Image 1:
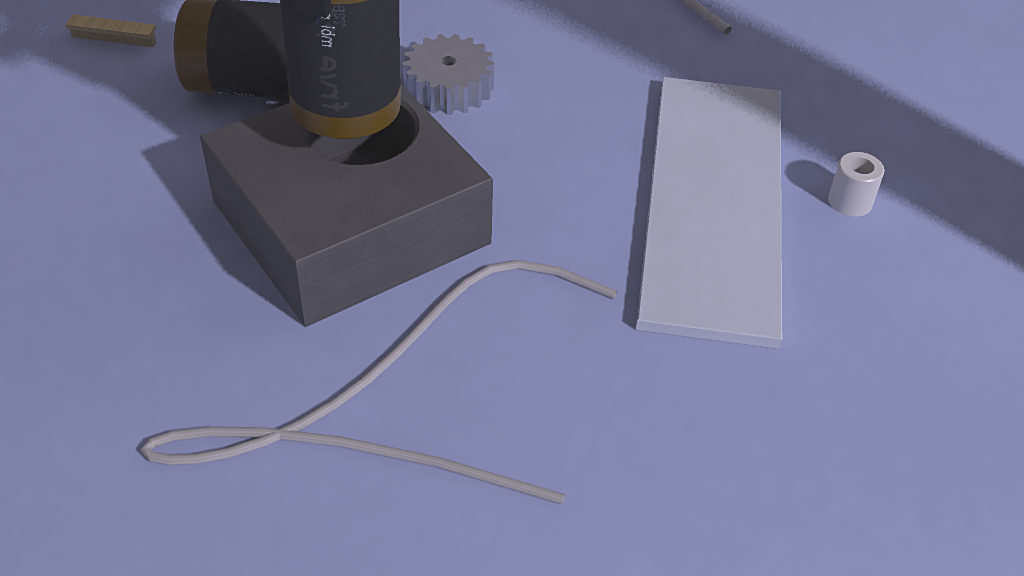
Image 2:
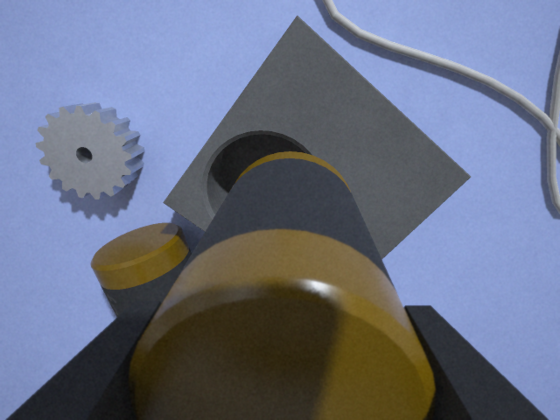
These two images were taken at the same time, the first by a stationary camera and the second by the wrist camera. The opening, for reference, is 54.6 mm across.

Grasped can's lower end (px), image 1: (345, 107)
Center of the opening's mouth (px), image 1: (360, 126)
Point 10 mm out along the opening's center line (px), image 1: (359, 110)
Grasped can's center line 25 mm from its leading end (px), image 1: (343, 63)
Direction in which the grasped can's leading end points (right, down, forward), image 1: [-0.06, 0.69, 0.72]
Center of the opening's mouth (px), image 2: (262, 192)
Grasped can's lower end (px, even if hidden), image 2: (290, 212)
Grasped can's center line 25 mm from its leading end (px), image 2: (288, 238)
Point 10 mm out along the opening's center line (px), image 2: (261, 200)
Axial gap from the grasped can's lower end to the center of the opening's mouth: 2.1 cm
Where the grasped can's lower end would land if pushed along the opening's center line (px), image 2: (290, 194)
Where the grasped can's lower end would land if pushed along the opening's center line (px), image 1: (348, 141)

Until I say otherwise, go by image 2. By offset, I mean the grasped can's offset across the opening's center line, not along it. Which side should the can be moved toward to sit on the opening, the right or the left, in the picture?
left

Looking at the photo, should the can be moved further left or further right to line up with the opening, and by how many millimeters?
Further left, 13 mm

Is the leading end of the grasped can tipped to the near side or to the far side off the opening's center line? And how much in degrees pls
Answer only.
0.9 deg to the far side

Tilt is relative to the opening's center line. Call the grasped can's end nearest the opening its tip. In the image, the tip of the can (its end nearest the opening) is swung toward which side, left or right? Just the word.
right

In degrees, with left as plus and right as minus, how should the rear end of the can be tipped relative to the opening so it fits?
-1.5°

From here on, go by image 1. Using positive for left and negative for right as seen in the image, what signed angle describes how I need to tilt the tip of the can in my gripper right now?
-1.6°

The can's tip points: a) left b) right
a
